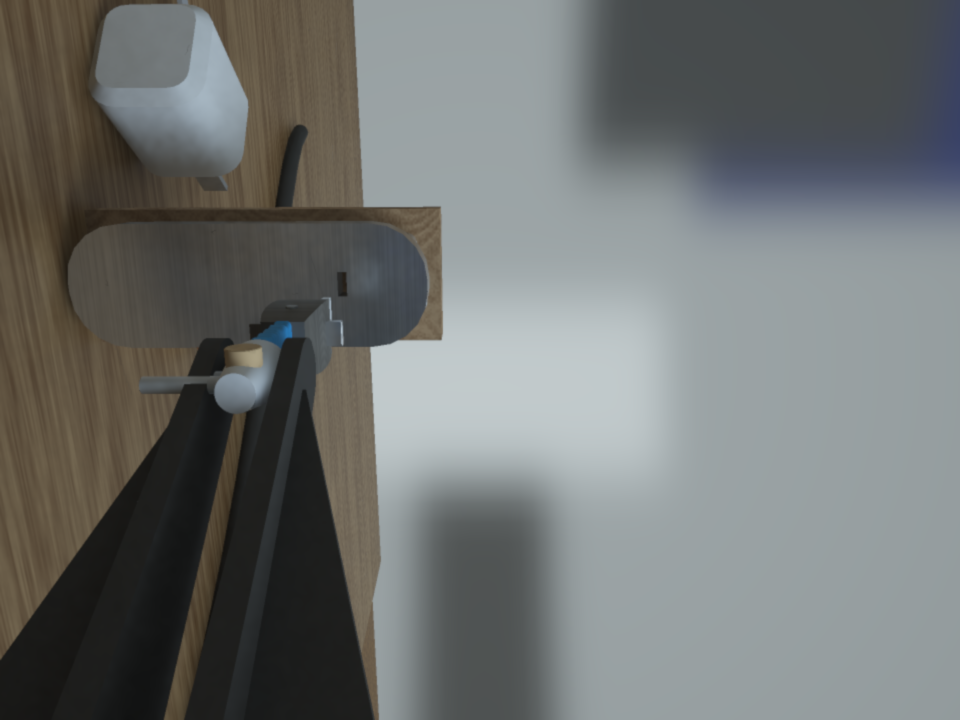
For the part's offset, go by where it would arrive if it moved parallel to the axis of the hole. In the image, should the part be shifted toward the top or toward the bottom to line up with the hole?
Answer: Toward the top
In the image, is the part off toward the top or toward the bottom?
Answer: Bottom
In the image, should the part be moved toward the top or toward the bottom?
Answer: Top
